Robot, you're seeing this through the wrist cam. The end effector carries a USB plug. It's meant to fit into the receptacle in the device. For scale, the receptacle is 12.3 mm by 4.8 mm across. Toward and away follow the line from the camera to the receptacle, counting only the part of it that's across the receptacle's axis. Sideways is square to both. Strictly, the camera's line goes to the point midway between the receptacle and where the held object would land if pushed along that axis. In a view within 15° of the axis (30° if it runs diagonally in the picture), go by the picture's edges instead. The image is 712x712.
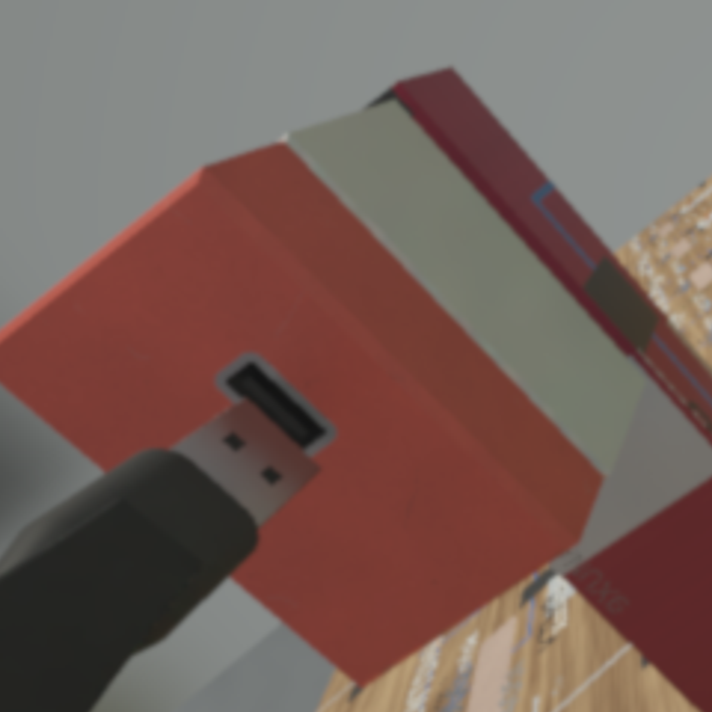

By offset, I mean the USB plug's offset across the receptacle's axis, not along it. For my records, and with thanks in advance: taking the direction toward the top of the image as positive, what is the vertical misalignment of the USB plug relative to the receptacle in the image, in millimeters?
-2.8 mm

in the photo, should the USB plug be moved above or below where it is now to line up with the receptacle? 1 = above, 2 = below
1

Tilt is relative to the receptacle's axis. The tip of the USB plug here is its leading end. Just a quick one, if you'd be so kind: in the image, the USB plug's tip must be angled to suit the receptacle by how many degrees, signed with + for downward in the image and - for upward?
-3°

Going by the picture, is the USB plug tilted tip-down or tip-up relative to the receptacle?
tip-down
